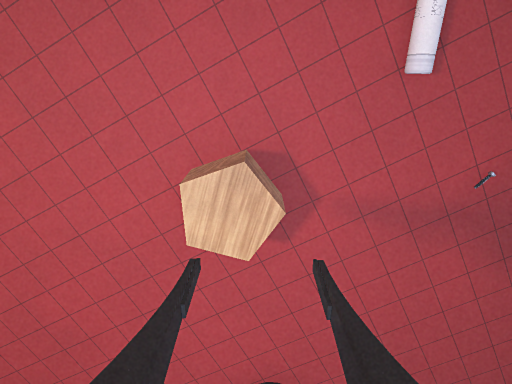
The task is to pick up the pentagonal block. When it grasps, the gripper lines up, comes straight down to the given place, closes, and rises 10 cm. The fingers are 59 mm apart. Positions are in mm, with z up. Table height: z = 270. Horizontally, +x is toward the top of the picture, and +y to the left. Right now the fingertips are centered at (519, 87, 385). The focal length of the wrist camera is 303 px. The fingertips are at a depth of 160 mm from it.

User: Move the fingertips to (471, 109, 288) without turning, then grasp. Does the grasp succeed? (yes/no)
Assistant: no

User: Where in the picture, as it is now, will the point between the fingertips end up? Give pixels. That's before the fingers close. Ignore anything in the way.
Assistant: (232, 249)

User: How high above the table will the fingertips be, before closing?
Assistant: 18 mm

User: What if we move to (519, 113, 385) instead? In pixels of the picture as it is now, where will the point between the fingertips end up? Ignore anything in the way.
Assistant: (207, 263)

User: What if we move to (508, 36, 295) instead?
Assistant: (319, 213)

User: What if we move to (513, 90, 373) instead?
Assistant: (252, 260)

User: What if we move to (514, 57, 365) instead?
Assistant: (308, 253)

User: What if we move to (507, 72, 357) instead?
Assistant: (280, 255)

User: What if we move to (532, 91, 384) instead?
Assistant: (248, 240)

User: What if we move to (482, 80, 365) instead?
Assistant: (268, 296)
